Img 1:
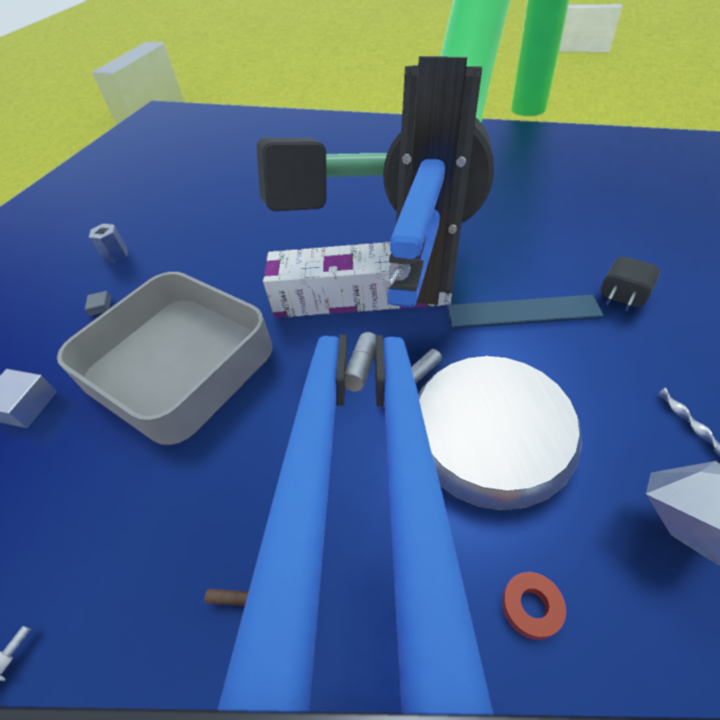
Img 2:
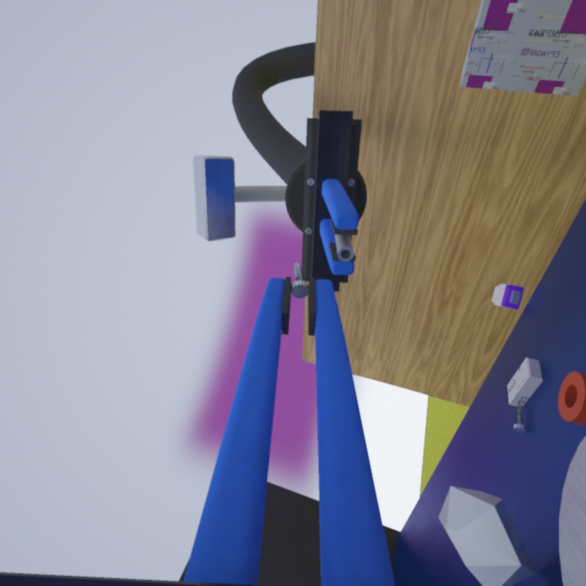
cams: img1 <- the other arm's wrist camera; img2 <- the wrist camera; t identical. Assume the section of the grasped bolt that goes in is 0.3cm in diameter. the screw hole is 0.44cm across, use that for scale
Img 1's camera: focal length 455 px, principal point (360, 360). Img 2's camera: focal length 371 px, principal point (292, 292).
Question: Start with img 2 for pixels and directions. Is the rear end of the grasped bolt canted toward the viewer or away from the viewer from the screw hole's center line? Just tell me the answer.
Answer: away
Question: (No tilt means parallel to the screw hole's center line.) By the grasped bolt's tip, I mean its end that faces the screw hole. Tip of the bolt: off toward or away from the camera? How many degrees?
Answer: Toward, 7°
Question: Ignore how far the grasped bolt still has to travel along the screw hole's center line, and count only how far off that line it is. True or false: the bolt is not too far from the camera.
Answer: False
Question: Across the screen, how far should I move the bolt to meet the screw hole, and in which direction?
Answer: 20.8 mm to the right
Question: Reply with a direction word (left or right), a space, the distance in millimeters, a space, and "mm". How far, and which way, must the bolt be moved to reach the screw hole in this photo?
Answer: right 20.8 mm
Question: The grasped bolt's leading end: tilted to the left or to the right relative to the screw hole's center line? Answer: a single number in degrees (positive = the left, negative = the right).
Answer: +5
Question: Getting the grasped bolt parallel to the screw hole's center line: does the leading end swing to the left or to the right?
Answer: right
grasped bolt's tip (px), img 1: (386, 283)
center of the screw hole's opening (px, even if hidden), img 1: (368, 341)
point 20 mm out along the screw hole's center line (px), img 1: (379, 314)
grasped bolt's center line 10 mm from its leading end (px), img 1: (394, 274)
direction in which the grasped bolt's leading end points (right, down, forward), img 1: [-0.32, 0.44, -0.84]
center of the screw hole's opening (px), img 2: (345, 254)
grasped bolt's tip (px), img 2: (297, 265)
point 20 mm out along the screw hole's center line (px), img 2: (350, 278)
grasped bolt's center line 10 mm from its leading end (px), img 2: (298, 279)
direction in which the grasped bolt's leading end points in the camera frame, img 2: [-0.06, -0.64, 0.77]
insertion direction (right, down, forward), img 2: [0.03, -0.54, 0.84]
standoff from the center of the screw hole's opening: 2.3 mm
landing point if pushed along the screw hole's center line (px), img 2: (297, 262)
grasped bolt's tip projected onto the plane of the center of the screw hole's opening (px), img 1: (385, 286)
